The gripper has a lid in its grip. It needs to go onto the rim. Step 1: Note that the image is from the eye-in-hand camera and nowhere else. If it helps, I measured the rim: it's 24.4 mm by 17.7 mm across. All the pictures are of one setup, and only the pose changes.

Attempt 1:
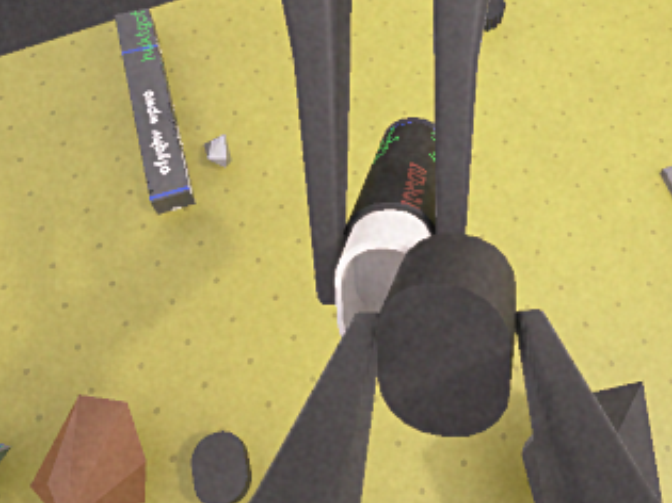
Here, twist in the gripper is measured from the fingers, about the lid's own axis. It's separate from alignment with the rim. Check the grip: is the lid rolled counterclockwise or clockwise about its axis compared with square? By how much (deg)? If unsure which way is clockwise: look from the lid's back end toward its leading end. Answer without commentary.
0 degrees
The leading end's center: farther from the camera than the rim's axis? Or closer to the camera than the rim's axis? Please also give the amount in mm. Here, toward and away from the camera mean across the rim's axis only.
2.6 mm closer
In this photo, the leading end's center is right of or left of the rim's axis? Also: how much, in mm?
13.7 mm right
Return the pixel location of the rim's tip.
(383, 301)

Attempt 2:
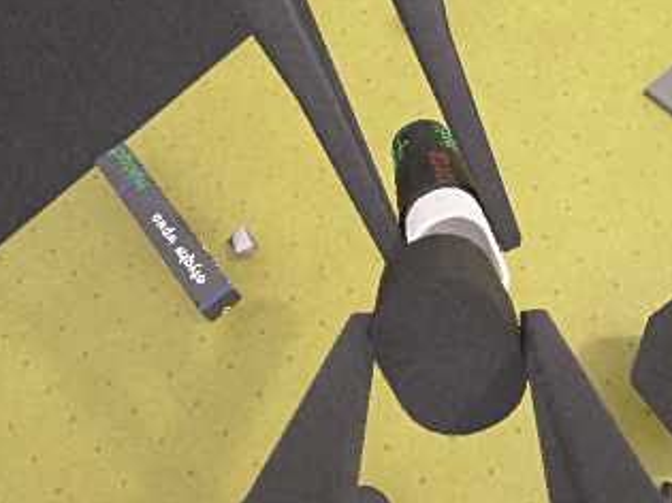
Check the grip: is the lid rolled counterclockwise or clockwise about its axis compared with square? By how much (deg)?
26 degrees counterclockwise
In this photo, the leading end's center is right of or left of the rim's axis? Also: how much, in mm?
4.0 mm left
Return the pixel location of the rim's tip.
(459, 266)

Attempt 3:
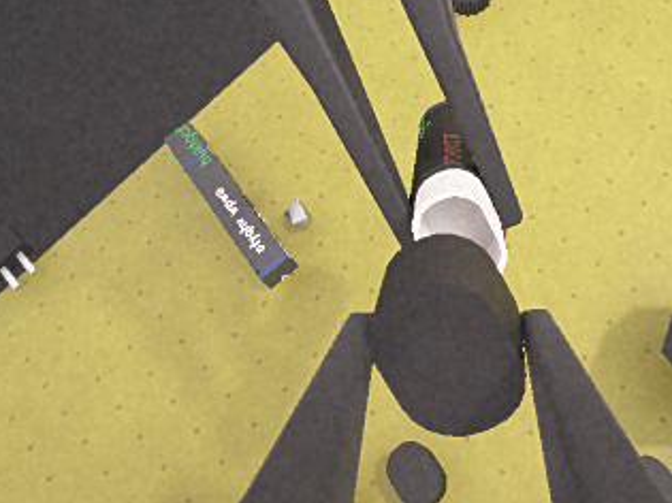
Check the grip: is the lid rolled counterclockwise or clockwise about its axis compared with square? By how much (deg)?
27 degrees counterclockwise
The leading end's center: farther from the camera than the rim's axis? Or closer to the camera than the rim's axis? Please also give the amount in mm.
0.2 mm farther
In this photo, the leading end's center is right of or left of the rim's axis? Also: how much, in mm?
2.2 mm left
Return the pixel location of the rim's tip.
(460, 241)

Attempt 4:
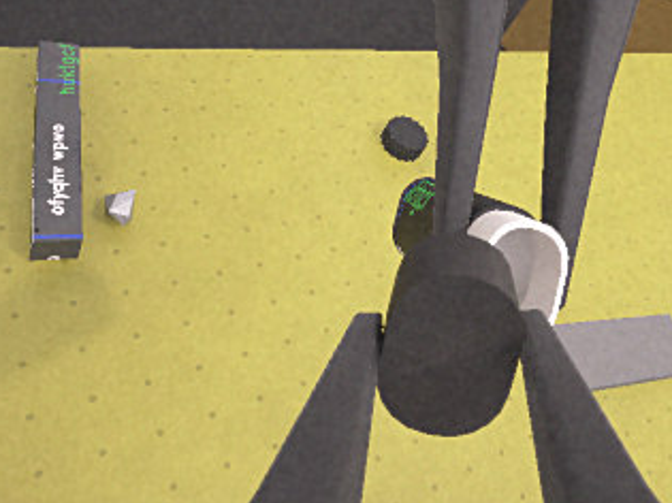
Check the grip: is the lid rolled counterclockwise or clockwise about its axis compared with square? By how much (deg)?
15 degrees clockwise
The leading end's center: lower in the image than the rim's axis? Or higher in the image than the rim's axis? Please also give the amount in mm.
2.1 mm lower
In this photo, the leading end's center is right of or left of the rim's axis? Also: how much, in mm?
15.7 mm left
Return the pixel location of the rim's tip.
(521, 282)

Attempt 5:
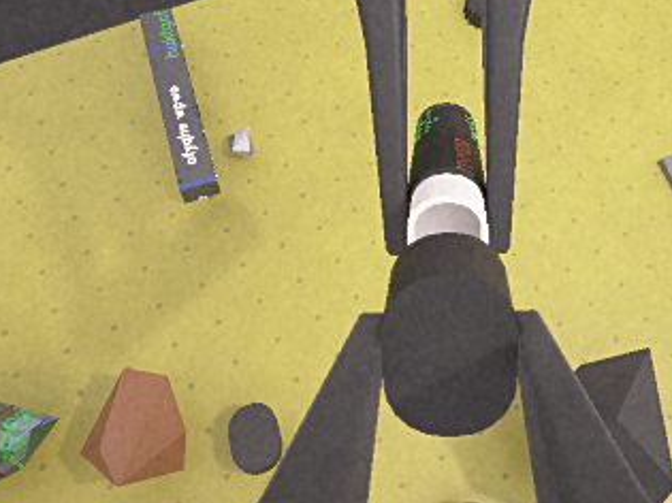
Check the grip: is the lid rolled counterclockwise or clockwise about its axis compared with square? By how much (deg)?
0 degrees
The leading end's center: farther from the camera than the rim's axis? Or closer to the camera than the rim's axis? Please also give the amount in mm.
0.0 mm
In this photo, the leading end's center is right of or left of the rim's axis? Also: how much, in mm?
0.0 mm
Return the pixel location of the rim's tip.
(447, 248)

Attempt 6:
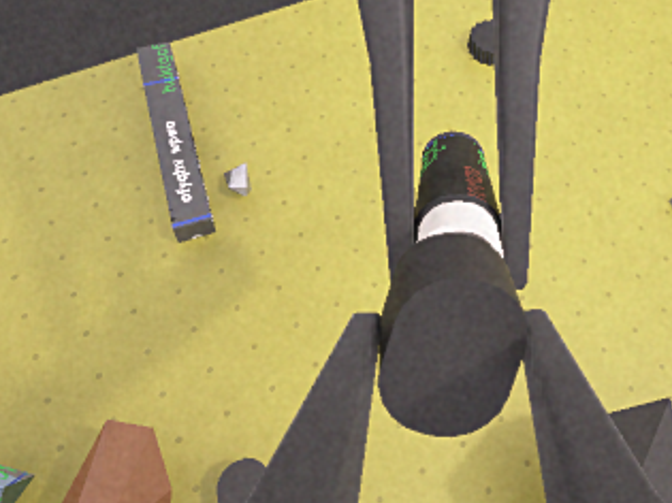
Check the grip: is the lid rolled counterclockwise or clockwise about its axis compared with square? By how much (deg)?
18 degrees clockwise
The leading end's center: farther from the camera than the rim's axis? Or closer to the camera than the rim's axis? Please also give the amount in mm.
0.4 mm closer
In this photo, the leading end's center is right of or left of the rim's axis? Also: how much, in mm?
2.9 mm left
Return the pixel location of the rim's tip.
(459, 283)

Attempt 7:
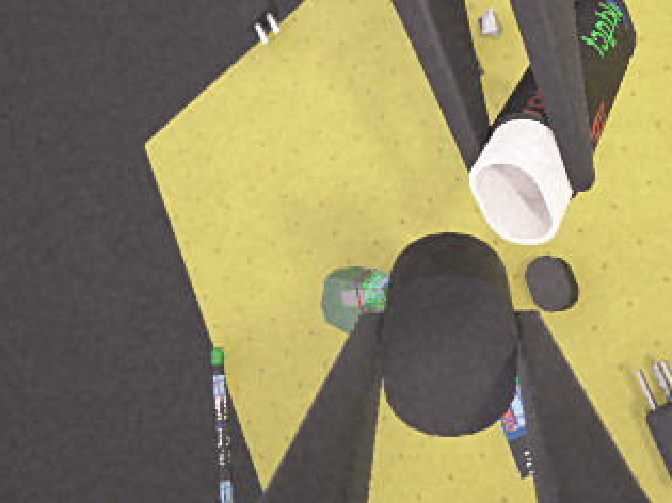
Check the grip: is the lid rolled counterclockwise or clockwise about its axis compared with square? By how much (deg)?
0 degrees
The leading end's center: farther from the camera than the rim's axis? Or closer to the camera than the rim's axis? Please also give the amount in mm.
2.0 mm closer
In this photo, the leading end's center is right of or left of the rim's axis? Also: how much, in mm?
2.2 mm left
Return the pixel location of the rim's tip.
(513, 202)

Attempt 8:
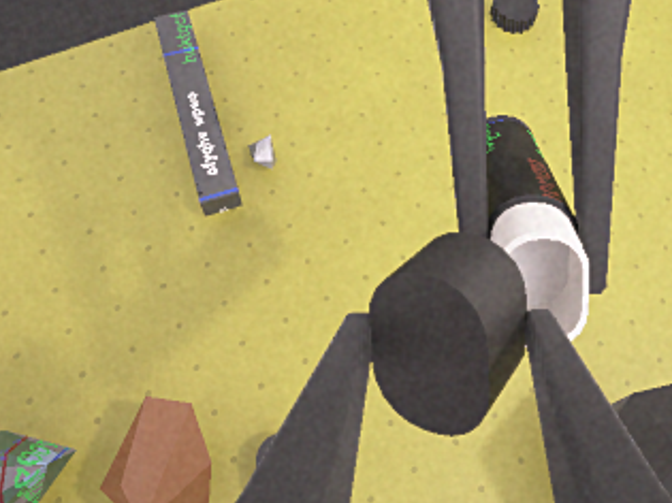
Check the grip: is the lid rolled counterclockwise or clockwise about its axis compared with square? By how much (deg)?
2 degrees counterclockwise
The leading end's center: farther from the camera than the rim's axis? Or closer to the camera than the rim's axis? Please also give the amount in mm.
2.9 mm closer
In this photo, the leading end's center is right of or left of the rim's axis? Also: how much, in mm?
13.5 mm left
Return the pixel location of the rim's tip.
(542, 291)
